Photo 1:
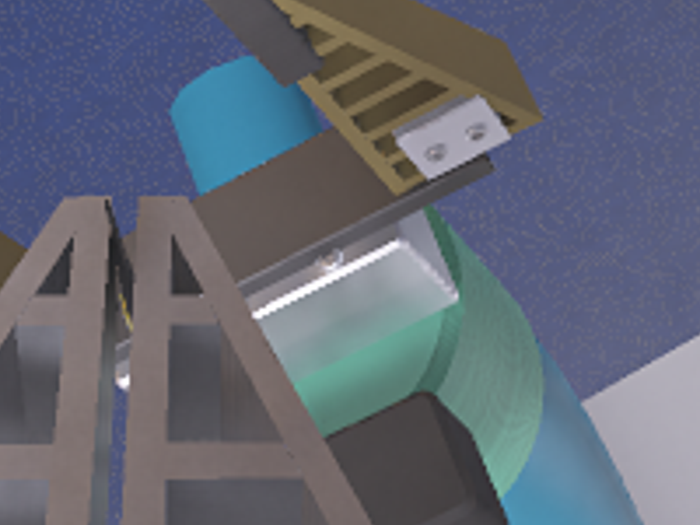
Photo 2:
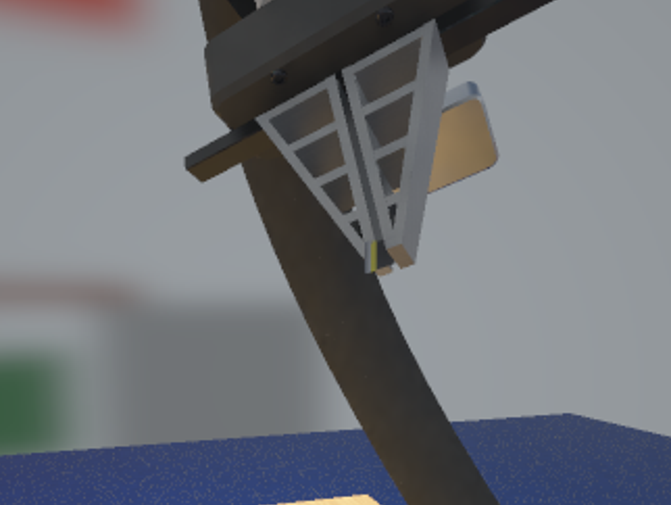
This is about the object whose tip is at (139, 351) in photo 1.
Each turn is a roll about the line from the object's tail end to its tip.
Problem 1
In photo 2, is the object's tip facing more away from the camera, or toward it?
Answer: Toward
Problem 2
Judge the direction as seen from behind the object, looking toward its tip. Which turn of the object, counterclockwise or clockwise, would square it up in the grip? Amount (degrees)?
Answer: 19.6 degrees clockwise
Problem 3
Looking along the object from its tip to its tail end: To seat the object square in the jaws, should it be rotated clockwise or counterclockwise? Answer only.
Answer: Counterclockwise
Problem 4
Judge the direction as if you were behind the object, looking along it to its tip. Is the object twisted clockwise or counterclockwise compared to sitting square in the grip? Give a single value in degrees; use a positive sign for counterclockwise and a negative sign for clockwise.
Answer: 19.6
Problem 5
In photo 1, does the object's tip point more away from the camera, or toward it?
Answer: Away
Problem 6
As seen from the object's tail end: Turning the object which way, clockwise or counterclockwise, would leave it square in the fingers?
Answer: Clockwise
